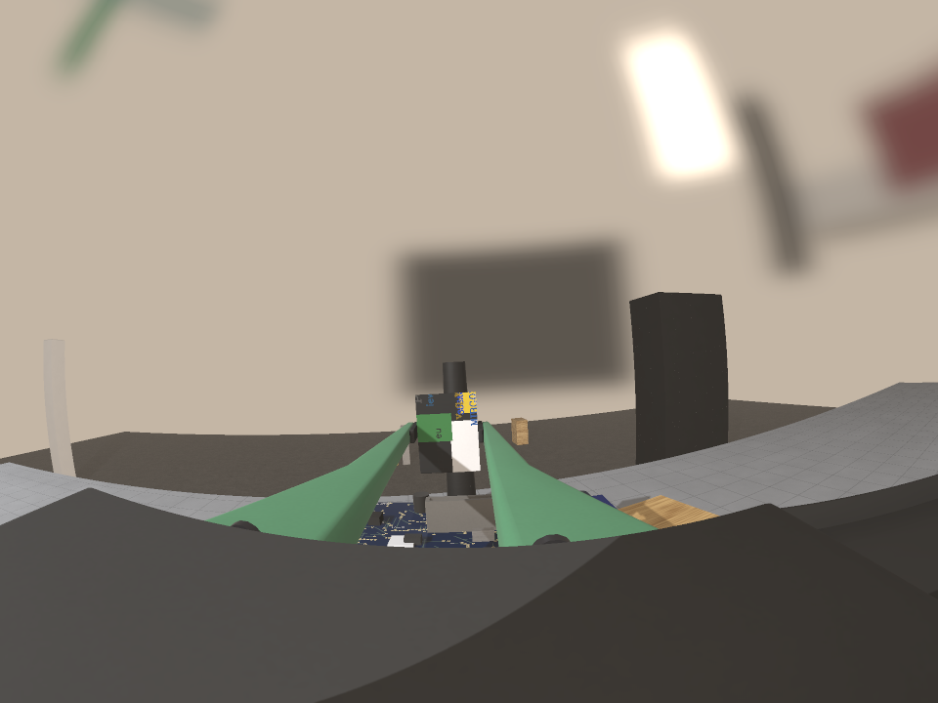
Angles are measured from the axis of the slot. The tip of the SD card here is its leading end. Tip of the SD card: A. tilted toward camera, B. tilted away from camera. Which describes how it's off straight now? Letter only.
A
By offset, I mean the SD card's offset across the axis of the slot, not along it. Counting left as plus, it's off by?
3.3 mm
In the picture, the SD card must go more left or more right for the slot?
More right
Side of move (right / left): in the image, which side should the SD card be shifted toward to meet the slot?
Right
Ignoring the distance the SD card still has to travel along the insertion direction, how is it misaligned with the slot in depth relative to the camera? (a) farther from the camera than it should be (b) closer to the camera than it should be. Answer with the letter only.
a
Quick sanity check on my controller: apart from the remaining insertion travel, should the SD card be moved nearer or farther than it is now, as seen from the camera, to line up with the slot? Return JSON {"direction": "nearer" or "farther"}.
{"direction": "nearer"}
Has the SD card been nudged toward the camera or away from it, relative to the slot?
Away from it
